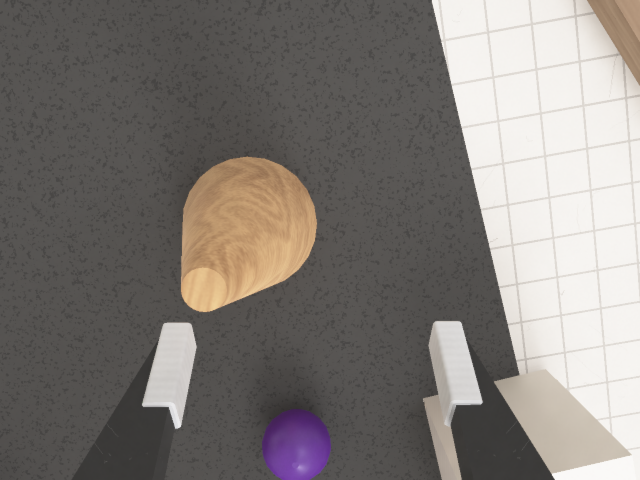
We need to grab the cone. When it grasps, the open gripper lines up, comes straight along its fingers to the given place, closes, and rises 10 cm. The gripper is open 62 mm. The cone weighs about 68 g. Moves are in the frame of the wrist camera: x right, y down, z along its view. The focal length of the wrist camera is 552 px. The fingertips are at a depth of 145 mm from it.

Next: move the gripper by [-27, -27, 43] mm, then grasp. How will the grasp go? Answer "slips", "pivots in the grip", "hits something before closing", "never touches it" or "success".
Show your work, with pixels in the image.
Open fingertips: [141, 233] and [324, 233]
Their height above the table: 52 mm
Way in: clear.
The fingers overlap it by 37 mm from their tips.
Width at the pads: 34 mm
Once gripped, the pads press on it about 15° from head-on.
Weight: about 68 g
Center of mass: [240, 237]
The pads can hold that.
Answer: success

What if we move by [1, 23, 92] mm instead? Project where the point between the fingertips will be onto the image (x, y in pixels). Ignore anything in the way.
[319, 351]
